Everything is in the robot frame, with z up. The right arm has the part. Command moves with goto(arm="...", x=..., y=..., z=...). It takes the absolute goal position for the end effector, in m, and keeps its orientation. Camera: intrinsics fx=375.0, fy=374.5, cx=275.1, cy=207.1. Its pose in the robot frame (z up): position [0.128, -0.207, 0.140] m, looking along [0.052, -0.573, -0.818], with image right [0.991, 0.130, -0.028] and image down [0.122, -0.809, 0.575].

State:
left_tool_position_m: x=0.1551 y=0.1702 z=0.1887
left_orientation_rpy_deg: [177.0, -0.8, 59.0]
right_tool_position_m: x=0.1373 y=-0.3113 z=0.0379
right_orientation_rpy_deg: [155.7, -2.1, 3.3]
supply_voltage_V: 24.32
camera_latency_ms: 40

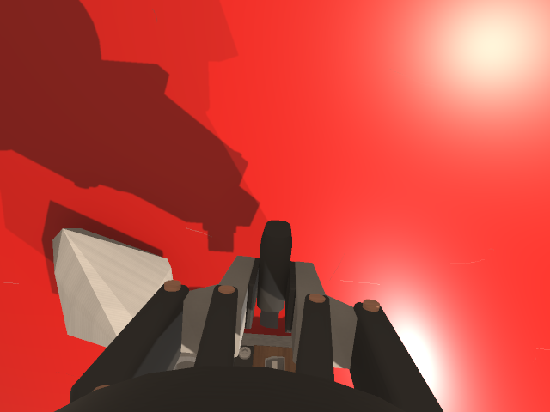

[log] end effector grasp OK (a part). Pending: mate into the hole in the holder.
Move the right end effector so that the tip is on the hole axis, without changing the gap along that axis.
goto(arm="right", x=0.1416, y=-0.3111, z=0.0431)
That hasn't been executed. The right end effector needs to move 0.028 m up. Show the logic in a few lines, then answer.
Now at x=0.1373 y=-0.3113 z=0.0379
Move by x=0.0000 y=0.0000 z=0.0280
x: 0.1373 + 0.0000 = 0.1373
y: -0.3113 + 0.0000 = -0.3113
z: 0.0379 + 0.0280 = 0.0659
Answer: goto(arm="right", x=0.1373, y=-0.3113, z=0.0659)
